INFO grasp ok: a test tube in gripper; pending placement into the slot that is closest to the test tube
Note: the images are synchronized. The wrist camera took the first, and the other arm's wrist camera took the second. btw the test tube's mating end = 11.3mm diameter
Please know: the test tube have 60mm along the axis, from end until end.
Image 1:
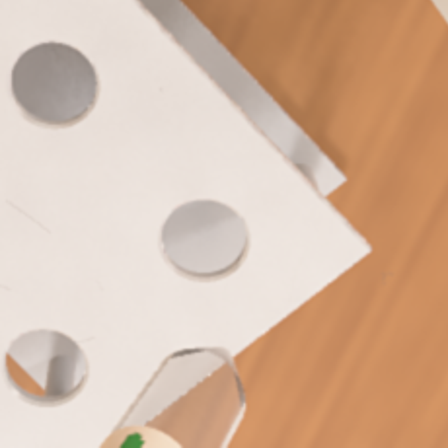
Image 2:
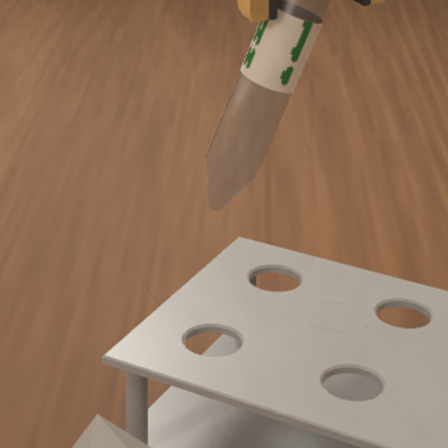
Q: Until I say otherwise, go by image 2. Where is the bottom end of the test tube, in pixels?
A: (213, 207)
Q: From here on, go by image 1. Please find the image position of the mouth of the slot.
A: (203, 240)
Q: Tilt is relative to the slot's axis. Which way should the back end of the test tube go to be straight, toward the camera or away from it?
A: Away from the camera, by 7°.
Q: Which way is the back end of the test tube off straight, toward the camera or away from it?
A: Toward the camera, by 7°.
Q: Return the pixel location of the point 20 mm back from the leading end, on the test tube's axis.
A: (173, 433)
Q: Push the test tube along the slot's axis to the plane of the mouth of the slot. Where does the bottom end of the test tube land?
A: (210, 240)
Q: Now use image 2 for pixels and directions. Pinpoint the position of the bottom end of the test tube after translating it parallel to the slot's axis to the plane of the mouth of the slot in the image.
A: (208, 340)
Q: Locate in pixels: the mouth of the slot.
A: (213, 339)
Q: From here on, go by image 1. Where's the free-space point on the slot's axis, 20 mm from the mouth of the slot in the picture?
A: (209, 306)
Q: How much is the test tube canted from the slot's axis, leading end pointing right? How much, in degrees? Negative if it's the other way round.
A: 18
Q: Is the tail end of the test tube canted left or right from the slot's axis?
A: Left
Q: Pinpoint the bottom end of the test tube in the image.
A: (221, 357)
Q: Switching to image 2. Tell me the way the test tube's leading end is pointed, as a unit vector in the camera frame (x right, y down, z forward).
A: [-0.36, 0.84, 0.41]
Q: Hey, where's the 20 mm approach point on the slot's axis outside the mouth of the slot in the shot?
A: (216, 260)
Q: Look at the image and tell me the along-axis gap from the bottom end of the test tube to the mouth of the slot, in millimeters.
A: 32.8 mm
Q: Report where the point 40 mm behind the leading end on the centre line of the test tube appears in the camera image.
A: (287, 31)
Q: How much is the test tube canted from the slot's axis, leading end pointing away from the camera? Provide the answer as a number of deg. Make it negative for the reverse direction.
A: -2
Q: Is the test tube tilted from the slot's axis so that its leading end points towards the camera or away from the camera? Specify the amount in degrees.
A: Towards, 2°
